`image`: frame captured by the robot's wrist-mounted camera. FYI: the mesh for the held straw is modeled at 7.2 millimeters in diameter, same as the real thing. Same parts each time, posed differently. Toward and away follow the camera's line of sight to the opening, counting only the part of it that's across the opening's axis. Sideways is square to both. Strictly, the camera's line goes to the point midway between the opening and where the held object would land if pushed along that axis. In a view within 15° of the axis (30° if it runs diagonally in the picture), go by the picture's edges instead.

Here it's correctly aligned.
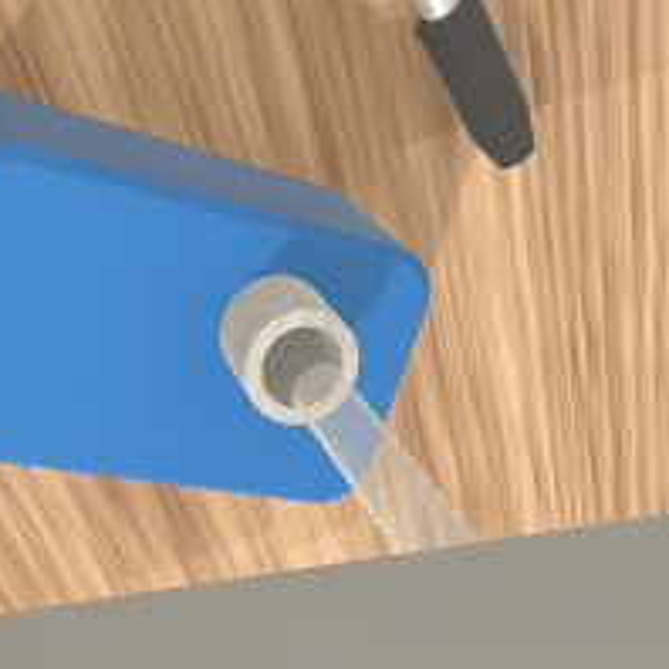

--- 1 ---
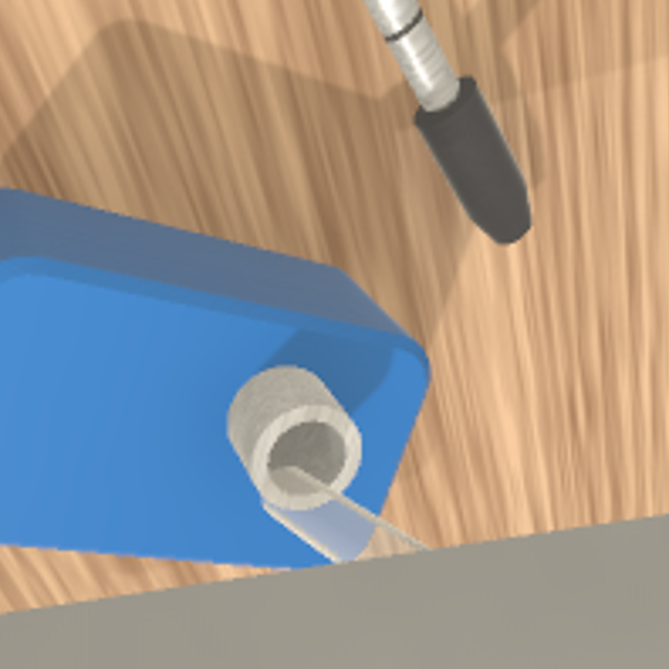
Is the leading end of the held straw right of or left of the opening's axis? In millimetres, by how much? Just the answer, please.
Left, 4.8 mm

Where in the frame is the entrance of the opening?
(307, 459)

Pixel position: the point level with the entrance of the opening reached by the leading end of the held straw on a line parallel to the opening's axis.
(274, 473)

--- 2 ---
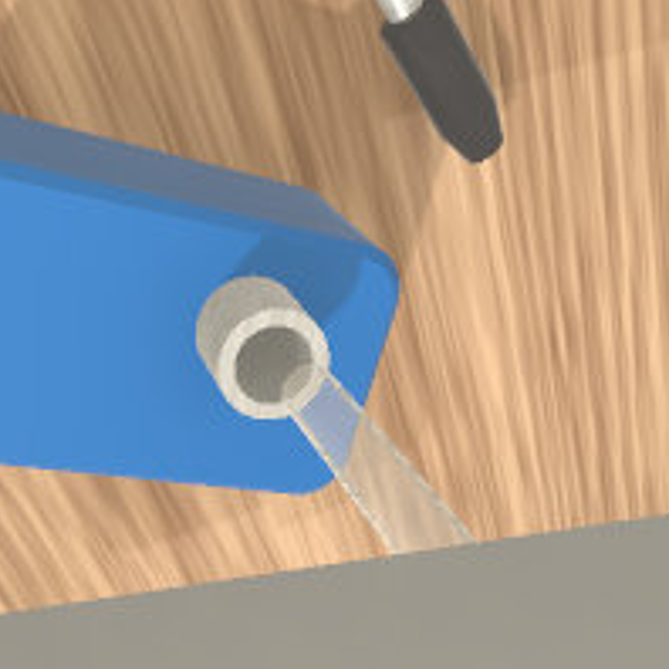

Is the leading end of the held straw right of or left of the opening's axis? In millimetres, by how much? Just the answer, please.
Right, 0.7 mm

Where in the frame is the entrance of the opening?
(274, 366)

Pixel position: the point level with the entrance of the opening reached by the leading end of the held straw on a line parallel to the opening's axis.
(278, 350)

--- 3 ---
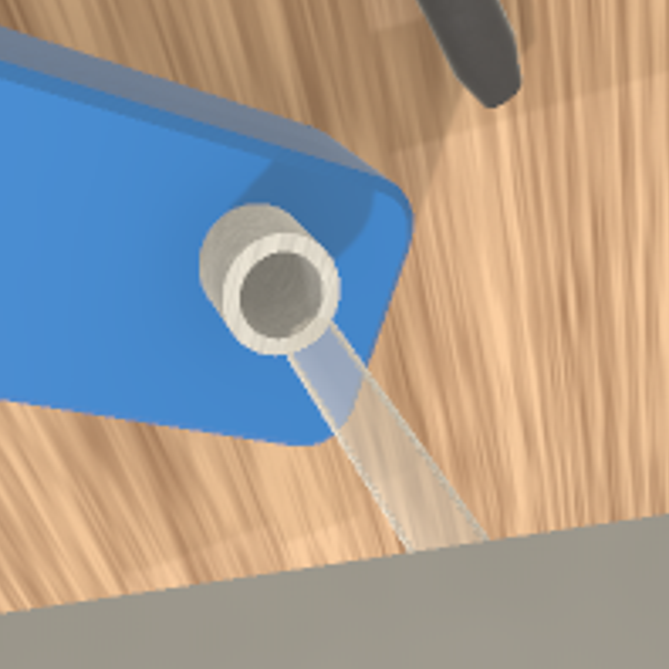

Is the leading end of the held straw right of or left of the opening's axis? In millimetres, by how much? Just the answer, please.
Right, 0.4 mm

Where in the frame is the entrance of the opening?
(281, 296)

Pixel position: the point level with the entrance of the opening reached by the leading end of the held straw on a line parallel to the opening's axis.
(285, 310)

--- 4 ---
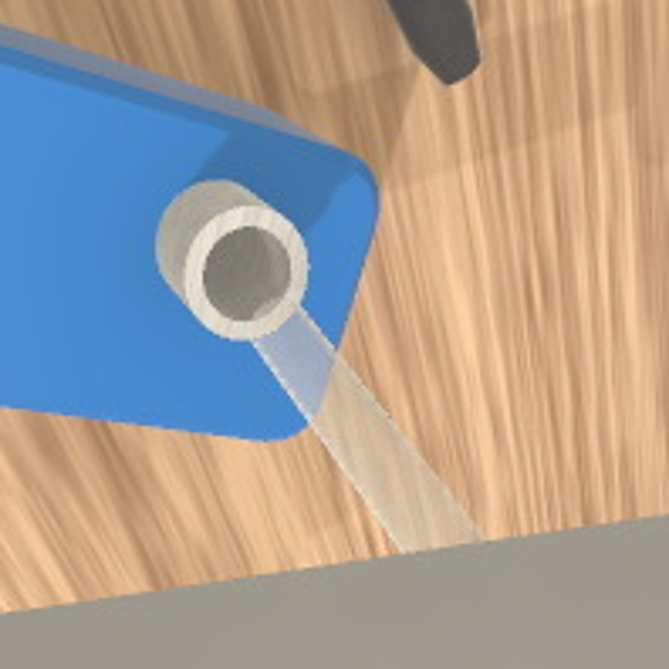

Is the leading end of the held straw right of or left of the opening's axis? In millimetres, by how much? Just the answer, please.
Right, 0.8 mm

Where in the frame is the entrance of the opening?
(247, 275)

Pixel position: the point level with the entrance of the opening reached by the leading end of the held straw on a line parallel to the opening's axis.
(255, 304)

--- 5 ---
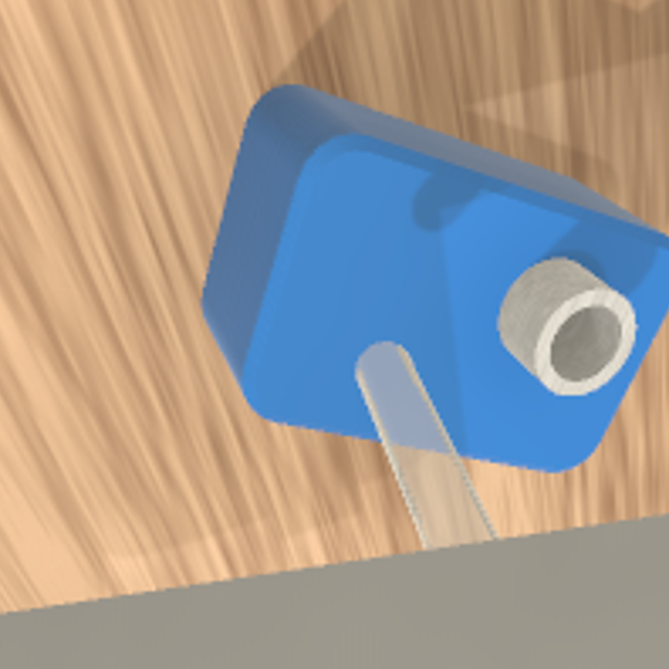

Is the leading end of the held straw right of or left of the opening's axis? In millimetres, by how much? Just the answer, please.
Left, 20.9 mm

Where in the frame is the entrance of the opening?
(585, 344)

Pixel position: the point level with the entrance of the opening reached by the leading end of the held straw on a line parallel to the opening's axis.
(363, 343)
